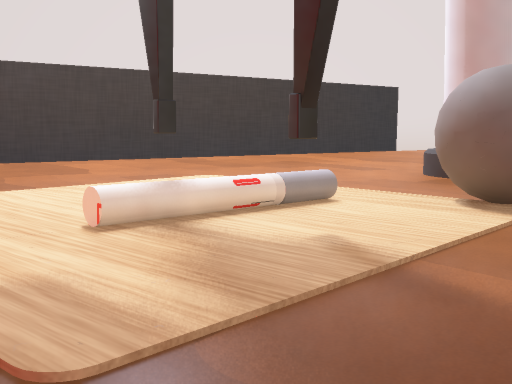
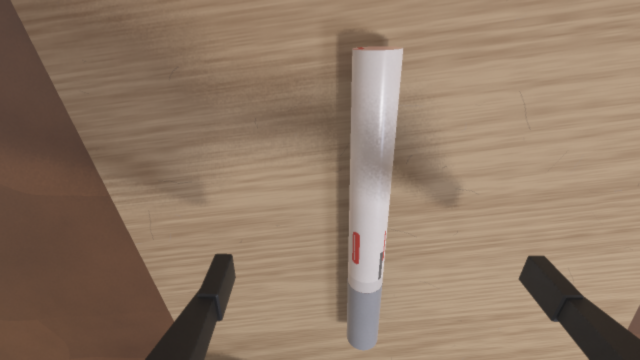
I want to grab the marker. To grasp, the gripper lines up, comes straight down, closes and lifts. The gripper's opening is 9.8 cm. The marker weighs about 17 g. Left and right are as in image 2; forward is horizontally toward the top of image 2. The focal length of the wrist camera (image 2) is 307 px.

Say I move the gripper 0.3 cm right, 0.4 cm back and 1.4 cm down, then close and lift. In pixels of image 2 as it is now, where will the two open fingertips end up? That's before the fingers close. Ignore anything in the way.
[252, 247] and [504, 248]

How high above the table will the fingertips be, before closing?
2.1 cm

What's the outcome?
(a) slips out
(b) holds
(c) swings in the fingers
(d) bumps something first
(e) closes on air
e
